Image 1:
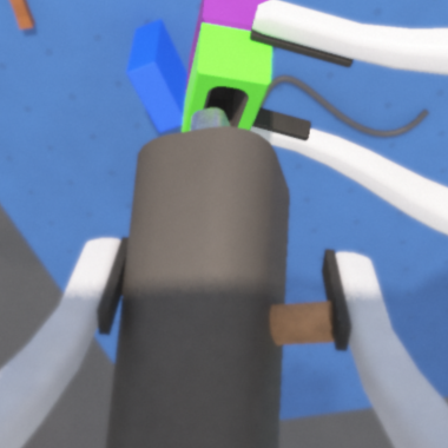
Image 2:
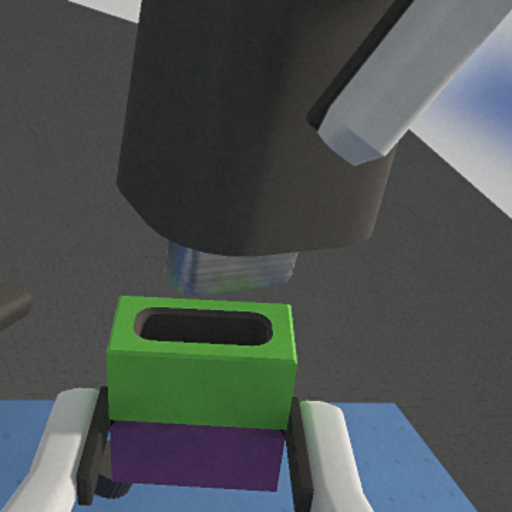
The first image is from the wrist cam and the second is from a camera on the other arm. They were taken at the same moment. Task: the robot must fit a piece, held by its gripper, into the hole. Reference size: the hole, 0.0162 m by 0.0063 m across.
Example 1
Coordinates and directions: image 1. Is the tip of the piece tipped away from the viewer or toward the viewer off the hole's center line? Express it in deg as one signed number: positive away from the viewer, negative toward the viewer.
7
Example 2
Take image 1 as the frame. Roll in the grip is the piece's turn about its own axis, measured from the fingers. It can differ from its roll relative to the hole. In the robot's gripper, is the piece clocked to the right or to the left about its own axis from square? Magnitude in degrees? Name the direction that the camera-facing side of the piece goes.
left, 18°
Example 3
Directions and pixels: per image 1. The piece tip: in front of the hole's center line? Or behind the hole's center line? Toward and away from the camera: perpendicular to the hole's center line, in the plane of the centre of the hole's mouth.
in front
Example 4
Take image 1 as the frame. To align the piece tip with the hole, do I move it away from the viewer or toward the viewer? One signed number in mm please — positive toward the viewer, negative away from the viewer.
-2.8
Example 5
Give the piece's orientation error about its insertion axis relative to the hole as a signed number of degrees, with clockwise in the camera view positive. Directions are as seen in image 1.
-28°
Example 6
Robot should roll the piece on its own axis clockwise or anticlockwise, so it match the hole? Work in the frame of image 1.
clockwise
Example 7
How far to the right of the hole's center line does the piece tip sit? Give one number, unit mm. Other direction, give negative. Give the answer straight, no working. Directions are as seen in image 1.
-0.2
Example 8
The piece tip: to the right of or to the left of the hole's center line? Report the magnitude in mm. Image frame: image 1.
left, 0.2 mm
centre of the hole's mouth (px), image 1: (221, 115)
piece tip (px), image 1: (218, 137)
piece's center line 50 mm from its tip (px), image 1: (197, 414)
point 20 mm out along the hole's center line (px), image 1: (214, 209)
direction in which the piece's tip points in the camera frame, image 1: [0.07, -0.85, 0.52]
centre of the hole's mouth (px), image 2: (203, 325)
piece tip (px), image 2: (228, 277)
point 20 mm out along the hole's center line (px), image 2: (211, 173)
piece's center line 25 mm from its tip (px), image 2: (274, 59)
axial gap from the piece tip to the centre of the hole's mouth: 6.8 mm
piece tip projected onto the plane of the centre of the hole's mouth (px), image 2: (224, 324)
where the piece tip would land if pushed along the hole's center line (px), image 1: (221, 106)
